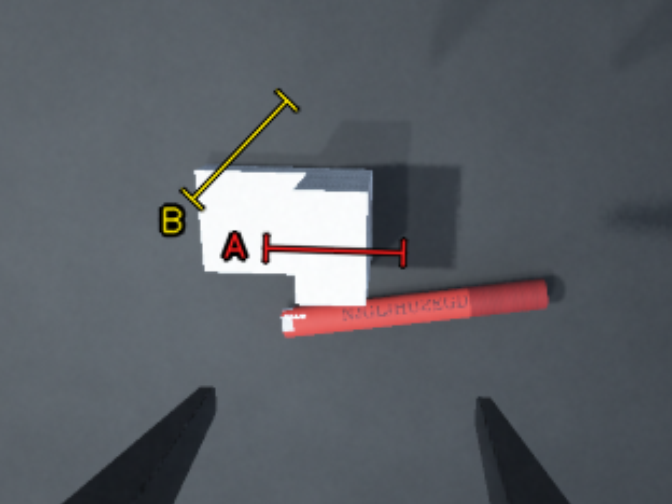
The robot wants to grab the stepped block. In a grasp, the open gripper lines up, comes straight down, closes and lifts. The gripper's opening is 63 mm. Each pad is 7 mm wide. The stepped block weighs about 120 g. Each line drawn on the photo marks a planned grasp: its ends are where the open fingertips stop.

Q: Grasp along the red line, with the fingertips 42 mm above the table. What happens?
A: It's held firmly, and lifts cleanly.
